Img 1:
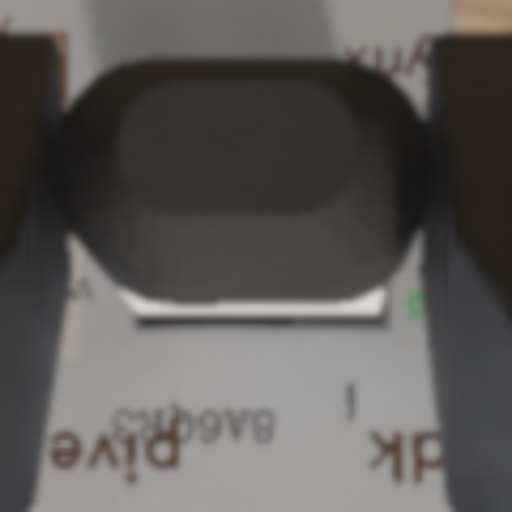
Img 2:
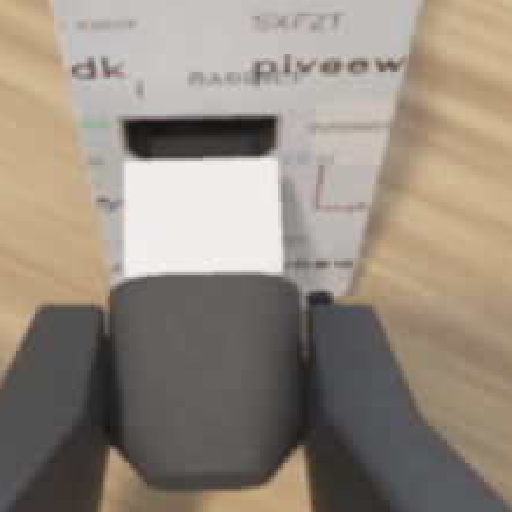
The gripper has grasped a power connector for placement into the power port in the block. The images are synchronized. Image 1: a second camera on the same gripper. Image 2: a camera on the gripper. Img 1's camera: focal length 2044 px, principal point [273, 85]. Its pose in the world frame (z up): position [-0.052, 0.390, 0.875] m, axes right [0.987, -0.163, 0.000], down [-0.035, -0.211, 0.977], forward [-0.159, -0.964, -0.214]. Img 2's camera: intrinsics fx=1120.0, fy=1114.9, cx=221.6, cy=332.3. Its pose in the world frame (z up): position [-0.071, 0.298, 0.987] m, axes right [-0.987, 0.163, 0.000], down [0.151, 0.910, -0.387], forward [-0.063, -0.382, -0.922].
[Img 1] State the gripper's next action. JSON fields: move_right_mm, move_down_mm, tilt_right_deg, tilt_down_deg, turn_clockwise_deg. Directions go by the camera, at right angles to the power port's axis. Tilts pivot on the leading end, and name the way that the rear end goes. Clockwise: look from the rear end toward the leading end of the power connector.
{"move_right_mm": 0.1, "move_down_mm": -0.2, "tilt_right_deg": 0, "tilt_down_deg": 0, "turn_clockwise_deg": 0}
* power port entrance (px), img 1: [261, 250]
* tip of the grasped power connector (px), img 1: [258, 242]
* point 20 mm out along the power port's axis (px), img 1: [254, 216]
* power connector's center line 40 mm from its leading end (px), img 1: [239, 156]
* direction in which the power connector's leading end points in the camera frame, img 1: [0.03, 0.22, 0.98]
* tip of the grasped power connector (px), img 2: [201, 181]
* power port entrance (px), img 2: [200, 143]
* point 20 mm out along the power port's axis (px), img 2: [202, 269]
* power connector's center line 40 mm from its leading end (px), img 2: [207, 456]
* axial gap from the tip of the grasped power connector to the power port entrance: 6.5 mm
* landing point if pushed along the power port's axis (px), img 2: [201, 142]
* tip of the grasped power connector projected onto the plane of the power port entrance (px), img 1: [260, 252]
